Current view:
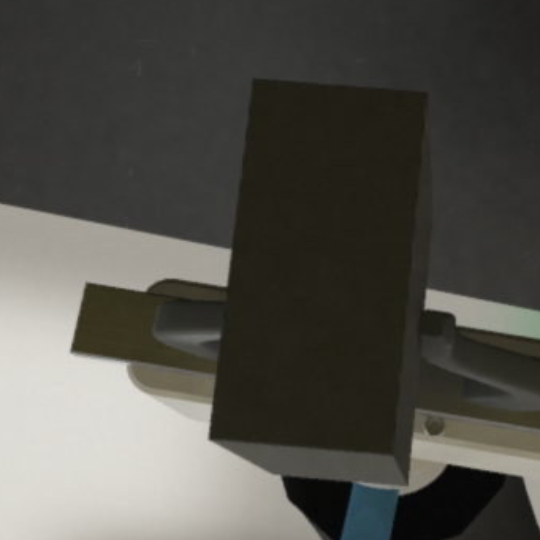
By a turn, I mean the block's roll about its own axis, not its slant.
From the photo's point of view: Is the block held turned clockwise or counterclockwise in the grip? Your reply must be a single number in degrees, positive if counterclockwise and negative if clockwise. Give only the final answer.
5

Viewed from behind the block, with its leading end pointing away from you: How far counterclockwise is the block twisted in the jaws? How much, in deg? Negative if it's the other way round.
-5

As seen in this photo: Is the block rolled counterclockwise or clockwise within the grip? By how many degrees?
counterclockwise, 5°

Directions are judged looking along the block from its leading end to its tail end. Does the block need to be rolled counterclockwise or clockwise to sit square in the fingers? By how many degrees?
clockwise, 5°
